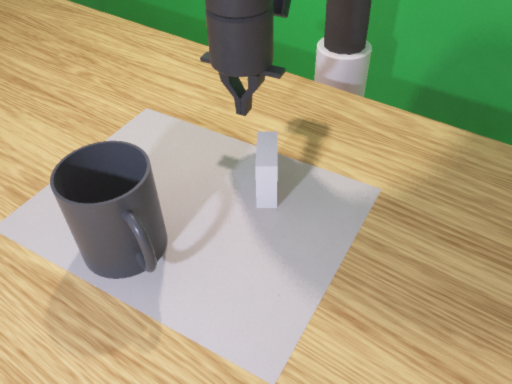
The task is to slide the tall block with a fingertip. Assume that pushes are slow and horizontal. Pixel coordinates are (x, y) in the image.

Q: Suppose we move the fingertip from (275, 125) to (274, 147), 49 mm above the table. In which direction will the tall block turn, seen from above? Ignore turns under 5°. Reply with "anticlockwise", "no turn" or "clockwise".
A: clockwise
